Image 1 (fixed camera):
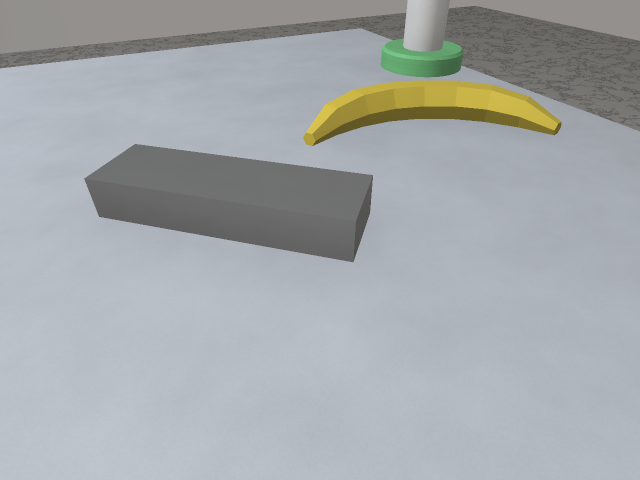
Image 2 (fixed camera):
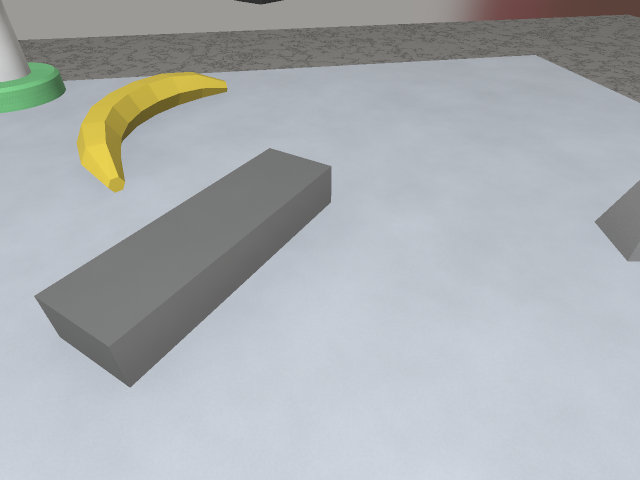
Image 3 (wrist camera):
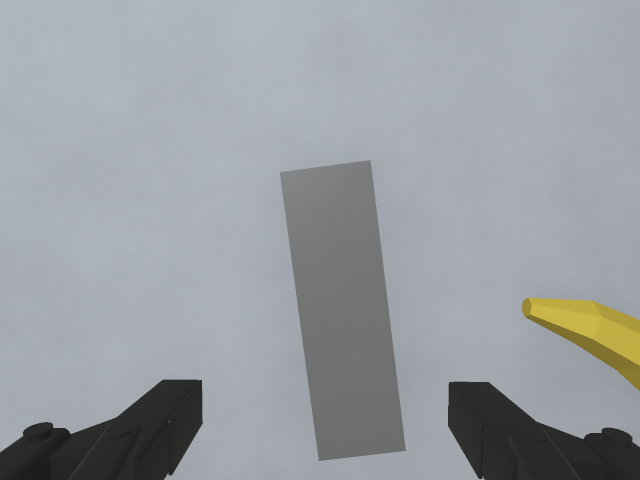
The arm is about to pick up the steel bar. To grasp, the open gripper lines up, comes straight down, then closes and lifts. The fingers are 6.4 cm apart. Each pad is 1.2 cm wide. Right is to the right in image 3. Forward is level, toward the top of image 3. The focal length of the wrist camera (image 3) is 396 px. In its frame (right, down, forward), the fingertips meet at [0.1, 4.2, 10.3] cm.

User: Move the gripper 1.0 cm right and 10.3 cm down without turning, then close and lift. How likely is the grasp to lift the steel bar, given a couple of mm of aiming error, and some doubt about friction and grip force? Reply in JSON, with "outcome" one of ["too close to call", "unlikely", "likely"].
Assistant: {"outcome": "too close to call"}

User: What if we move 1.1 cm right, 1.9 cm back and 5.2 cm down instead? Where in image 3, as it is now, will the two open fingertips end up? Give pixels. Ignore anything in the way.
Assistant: [273, 386] and [435, 388]

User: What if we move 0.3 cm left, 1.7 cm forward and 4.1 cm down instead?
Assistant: [228, 304] and [405, 305]

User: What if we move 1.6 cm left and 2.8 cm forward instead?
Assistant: [140, 294] and [389, 296]

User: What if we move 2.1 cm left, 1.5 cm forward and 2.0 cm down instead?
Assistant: [156, 322] and [362, 323]
